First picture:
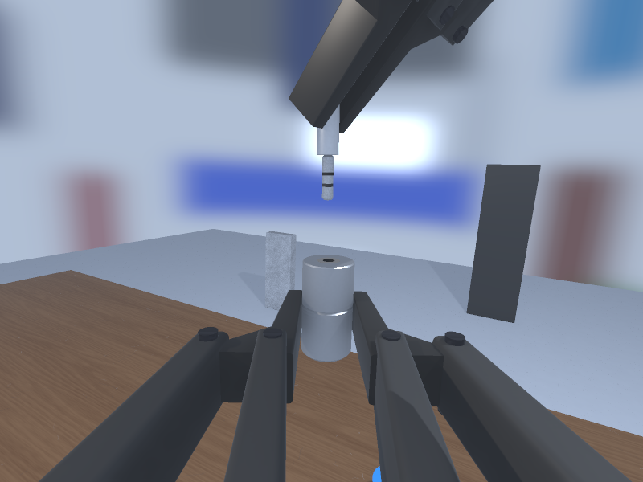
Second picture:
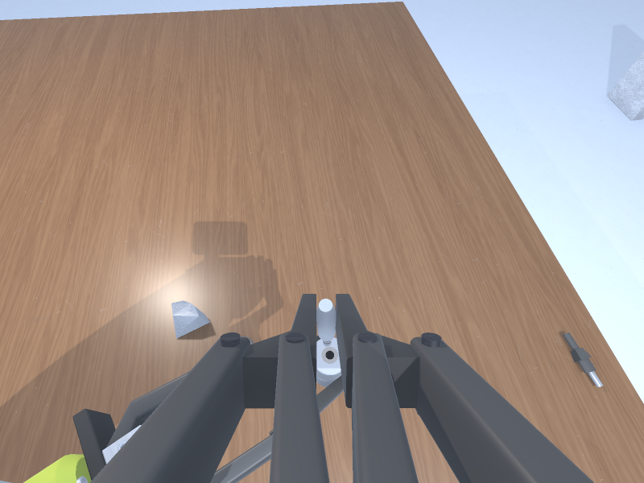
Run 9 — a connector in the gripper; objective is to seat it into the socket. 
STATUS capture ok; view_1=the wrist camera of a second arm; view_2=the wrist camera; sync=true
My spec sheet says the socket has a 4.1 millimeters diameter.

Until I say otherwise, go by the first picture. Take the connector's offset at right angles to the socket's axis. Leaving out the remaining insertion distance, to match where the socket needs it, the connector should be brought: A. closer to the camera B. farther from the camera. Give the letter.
B
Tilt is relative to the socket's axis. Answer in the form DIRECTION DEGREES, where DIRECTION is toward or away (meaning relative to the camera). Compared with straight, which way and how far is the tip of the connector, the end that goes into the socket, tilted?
away 2
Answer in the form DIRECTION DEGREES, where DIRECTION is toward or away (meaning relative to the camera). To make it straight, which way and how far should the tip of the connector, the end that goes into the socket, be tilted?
toward 2
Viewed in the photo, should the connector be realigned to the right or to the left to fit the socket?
Right
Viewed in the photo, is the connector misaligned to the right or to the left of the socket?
Left
